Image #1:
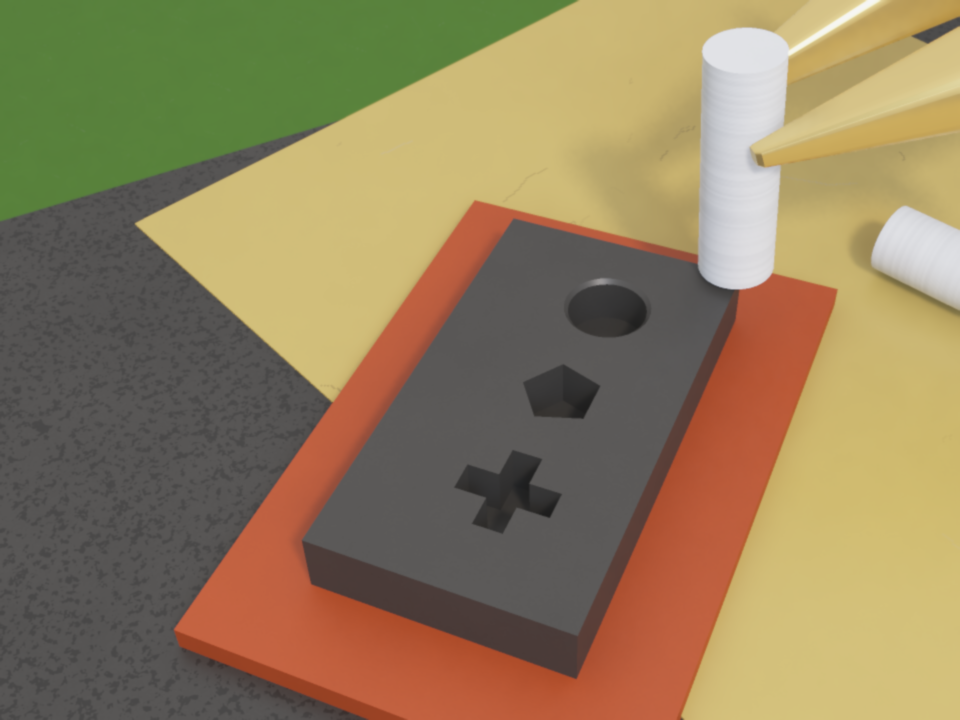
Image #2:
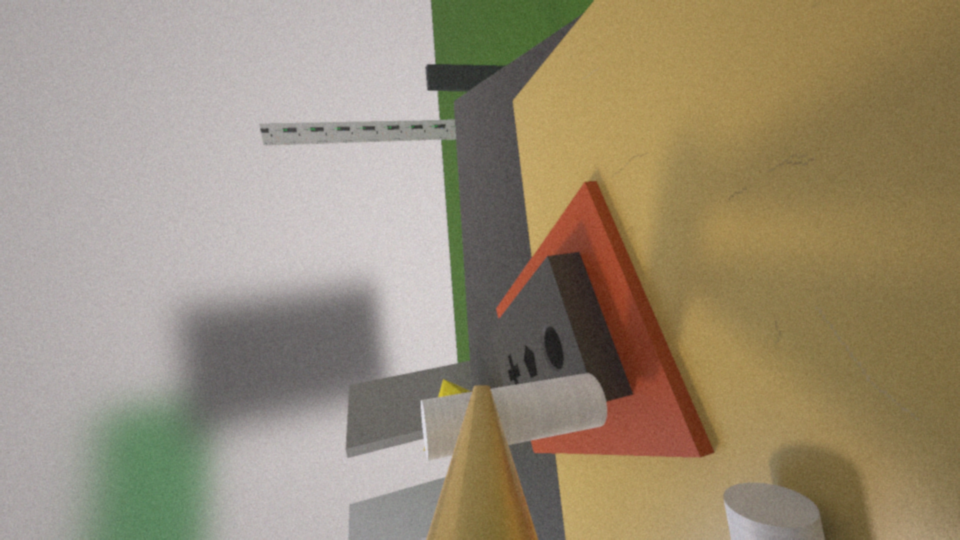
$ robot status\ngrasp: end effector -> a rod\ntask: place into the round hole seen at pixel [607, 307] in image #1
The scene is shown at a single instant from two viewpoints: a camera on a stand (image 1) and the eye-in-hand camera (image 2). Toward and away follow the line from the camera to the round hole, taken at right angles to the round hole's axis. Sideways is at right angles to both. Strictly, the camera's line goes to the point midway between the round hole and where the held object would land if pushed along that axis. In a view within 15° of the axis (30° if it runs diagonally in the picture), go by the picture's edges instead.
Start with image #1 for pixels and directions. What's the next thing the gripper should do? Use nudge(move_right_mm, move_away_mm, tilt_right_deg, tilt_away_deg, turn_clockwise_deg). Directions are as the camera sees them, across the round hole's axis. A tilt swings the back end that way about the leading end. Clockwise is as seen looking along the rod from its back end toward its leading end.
nudge(-35.1, -20.0, 4, 0, 0)
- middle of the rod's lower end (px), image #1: [735, 264]
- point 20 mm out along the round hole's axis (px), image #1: [609, 253]
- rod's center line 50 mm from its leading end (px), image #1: [742, 118]
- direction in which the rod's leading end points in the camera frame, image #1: [0.10, 0.72, 0.69]
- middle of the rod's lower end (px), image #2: [592, 399]
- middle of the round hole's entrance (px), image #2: [551, 347]
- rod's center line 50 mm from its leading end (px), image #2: [477, 420]
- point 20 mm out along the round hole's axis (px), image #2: [516, 355]
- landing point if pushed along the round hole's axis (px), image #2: [596, 398]
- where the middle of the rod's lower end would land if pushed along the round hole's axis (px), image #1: [735, 270]
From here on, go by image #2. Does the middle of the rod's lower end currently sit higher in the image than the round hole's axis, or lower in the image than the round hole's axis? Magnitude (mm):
lower, 26.3 mm
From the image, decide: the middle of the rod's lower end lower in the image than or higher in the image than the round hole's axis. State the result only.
lower
